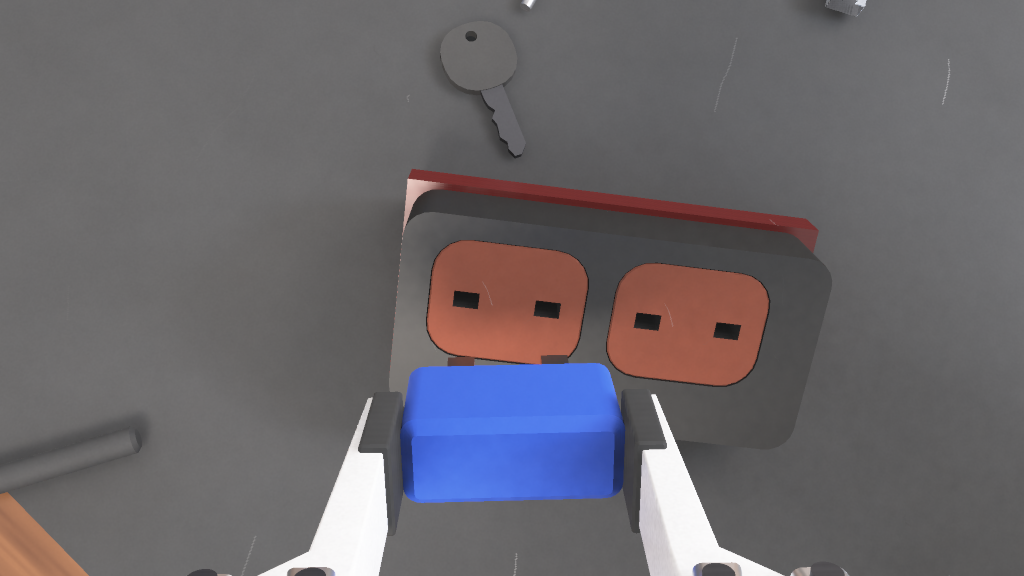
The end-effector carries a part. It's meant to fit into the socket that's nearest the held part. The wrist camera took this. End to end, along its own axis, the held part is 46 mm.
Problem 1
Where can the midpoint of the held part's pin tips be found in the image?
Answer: (507, 362)
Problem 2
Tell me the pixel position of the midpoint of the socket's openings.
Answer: (506, 304)
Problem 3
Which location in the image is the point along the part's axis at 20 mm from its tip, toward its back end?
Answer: (510, 402)
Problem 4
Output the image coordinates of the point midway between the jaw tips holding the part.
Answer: (512, 432)
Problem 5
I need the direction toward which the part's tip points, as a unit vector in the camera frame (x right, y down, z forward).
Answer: [-0.03, -0.37, 0.93]
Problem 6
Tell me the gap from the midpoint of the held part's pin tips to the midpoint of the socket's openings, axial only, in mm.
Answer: 31.0
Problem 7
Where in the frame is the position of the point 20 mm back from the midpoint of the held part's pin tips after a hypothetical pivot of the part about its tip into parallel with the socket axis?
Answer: (507, 401)
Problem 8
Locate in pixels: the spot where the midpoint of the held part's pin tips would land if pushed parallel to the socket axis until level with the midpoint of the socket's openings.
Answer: (507, 314)
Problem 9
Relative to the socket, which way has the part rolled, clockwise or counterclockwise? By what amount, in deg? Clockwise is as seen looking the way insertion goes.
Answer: 8 degrees counterclockwise
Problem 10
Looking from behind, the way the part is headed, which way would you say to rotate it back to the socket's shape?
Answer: Clockwise.
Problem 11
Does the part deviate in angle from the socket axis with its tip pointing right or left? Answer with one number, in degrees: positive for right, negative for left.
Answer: -1
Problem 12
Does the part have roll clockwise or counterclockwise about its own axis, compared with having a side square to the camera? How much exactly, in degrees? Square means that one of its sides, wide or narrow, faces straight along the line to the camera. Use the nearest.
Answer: 2 degrees clockwise
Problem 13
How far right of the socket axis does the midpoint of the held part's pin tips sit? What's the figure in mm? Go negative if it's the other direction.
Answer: 0.2
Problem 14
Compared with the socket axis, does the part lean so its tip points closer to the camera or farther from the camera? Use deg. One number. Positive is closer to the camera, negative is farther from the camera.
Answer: 1
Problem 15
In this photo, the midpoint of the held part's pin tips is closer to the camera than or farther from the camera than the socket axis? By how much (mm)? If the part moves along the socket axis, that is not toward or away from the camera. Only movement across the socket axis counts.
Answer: 2.7 mm farther
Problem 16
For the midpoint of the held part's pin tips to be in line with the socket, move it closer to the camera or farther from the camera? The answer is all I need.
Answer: Closer
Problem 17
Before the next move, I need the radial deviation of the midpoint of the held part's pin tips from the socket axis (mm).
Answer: 2.7
